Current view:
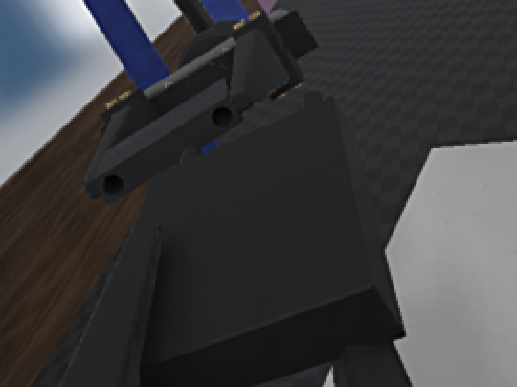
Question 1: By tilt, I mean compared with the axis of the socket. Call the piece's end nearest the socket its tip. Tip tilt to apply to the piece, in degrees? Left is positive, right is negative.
+6.2°
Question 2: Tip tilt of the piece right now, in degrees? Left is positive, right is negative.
-6.2°
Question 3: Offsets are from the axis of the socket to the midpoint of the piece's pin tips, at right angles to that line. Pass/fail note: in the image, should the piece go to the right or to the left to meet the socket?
To the left
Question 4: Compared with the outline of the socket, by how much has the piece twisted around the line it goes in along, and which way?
Clockwise, 1.9°.
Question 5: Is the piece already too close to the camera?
Yes
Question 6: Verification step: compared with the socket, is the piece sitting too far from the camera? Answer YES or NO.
NO
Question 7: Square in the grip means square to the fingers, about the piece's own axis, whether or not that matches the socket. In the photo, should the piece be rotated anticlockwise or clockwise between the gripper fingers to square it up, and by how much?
It should be rotated 30.4° clockwise between the fingers.
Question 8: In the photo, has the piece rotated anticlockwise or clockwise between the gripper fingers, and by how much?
It has rotated 30.4° anticlockwise between the fingers.
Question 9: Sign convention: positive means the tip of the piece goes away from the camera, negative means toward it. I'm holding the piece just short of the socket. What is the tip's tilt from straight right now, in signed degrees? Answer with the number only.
-14.4
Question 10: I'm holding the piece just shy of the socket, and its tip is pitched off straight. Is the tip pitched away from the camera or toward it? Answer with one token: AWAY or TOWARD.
TOWARD
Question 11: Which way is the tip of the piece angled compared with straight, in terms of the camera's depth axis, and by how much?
Toward the camera, 14.4°
